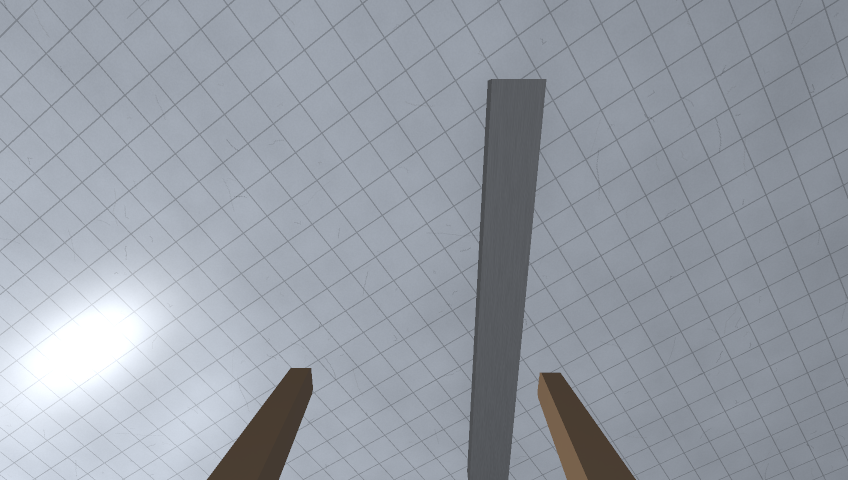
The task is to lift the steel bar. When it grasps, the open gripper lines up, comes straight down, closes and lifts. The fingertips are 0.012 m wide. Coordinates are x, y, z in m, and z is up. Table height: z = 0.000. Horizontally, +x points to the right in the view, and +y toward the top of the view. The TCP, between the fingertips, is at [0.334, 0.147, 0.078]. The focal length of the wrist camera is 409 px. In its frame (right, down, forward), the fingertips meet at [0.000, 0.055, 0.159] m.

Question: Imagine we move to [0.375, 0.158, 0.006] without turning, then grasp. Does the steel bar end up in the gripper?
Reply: Yes
